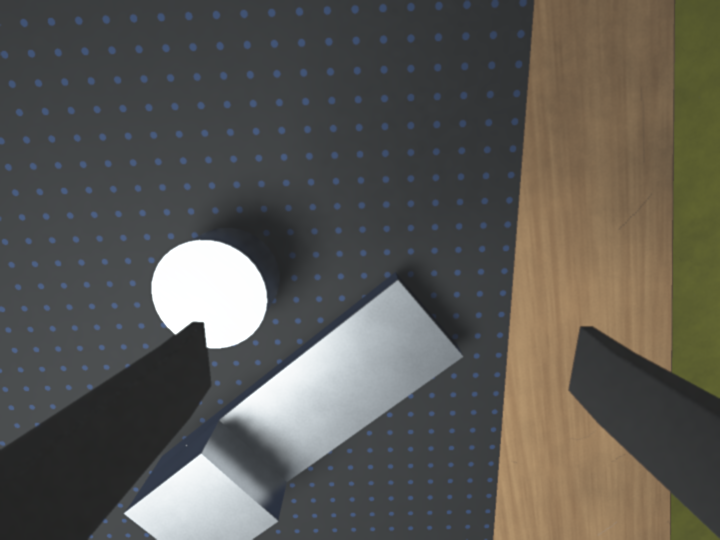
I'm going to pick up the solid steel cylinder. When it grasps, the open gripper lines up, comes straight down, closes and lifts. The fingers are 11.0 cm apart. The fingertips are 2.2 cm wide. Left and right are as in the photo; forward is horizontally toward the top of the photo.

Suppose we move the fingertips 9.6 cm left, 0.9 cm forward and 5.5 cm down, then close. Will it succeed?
Yes

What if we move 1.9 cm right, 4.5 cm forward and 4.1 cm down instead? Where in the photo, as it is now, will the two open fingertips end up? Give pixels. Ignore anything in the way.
[288, 189] and [586, 193]

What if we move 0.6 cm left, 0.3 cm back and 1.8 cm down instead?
[212, 336] and [529, 340]

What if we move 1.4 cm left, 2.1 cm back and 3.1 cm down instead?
[208, 363] and [490, 367]

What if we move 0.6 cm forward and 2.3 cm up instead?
[171, 376] and [625, 382]
